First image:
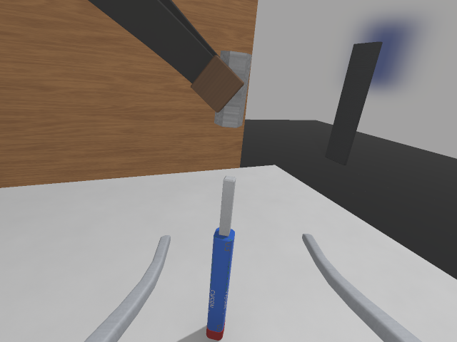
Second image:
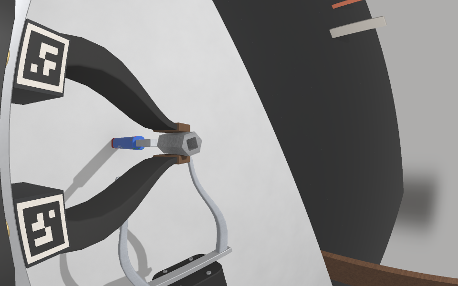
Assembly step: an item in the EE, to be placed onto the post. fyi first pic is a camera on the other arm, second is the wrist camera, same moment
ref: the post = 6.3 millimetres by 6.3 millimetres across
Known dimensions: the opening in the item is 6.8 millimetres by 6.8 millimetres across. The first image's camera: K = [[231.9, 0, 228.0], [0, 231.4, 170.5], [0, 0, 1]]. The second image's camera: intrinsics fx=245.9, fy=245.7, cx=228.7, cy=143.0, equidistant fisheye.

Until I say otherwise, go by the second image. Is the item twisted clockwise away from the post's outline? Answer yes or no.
No

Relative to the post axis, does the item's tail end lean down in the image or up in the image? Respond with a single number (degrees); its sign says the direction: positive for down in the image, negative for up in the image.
1

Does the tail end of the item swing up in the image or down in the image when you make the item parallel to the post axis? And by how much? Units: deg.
Up, 1°

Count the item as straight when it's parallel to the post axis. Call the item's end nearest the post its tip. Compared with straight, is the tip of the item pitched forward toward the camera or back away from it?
The tip is pitched forward toward the camera.

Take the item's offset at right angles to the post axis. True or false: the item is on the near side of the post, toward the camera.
True

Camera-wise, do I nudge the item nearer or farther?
farther
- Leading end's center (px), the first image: (228, 124)
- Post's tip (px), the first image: (229, 177)
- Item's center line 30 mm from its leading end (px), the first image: (235, 61)
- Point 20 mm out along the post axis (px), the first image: (233, 143)
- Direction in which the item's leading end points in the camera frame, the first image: [-0.12, 0.91, 0.40]
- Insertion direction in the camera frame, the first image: [-0.08, 0.92, 0.38]
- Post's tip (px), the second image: (154, 143)
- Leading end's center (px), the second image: (165, 142)
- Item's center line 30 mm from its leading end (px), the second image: (188, 143)
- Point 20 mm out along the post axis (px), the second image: (164, 142)
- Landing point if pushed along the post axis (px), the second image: (150, 143)
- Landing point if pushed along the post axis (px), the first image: (223, 176)

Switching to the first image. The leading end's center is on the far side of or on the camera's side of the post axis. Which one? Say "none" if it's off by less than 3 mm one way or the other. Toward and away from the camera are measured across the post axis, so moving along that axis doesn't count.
none
